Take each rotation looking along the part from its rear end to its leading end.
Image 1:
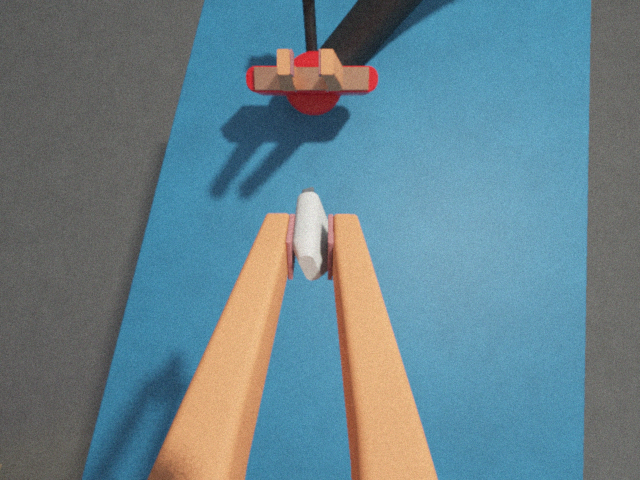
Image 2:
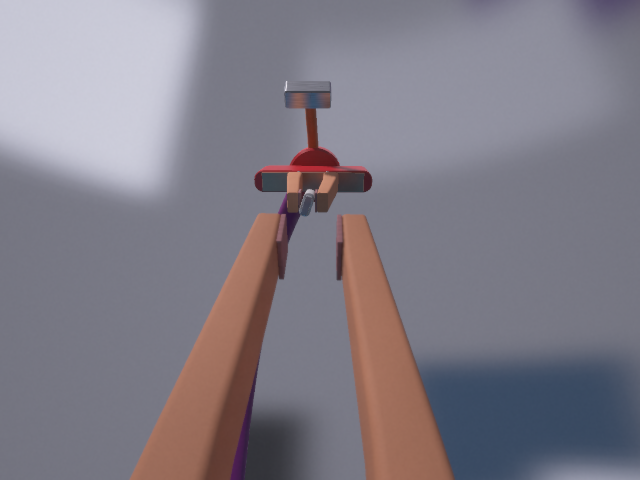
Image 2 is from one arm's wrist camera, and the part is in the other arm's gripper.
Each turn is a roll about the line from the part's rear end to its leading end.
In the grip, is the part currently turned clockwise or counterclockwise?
counterclockwise

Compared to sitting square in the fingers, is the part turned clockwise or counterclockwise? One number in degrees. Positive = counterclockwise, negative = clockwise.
18
